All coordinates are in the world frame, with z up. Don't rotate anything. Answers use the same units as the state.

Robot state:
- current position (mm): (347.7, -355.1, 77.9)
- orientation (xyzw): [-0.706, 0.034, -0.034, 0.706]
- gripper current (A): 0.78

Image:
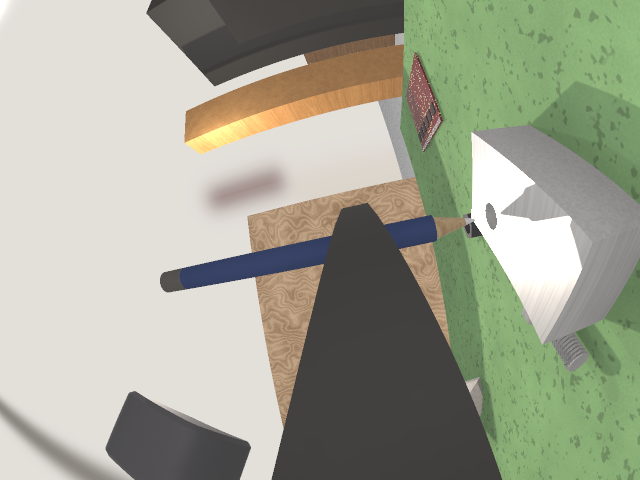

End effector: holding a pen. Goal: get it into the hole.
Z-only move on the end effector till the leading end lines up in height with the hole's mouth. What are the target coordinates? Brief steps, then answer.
Now at (347.7, -355.1, 77.9)
Move by (0.0, 0.0, -7.1)
x: 347.7 + 0.0 = 347.7
y: -355.1 + 0.0 = -355.1
z: 77.9 - 7.1 = 70.8
Answer: (347.7, -355.1, 70.8)
